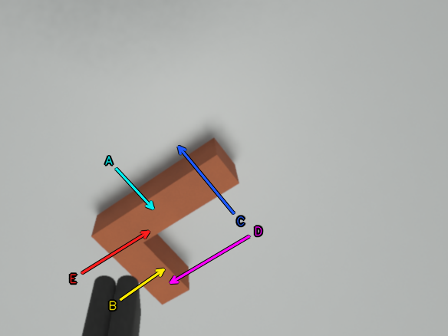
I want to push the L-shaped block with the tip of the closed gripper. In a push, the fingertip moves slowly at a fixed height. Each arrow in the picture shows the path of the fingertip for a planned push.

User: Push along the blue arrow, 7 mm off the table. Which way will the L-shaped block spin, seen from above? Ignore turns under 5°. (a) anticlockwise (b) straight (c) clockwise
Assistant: a
